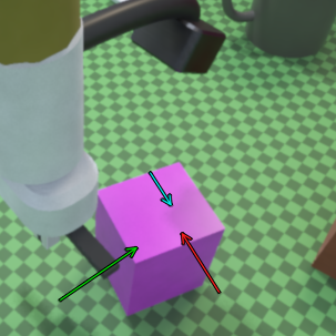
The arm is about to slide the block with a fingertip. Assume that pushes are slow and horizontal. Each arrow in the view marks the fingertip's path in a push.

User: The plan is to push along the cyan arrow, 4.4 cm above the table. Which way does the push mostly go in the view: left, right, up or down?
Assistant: down

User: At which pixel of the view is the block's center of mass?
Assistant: (152, 241)

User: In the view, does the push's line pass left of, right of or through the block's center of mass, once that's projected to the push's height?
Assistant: Right of it

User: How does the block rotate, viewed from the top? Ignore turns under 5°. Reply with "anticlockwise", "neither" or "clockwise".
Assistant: clockwise
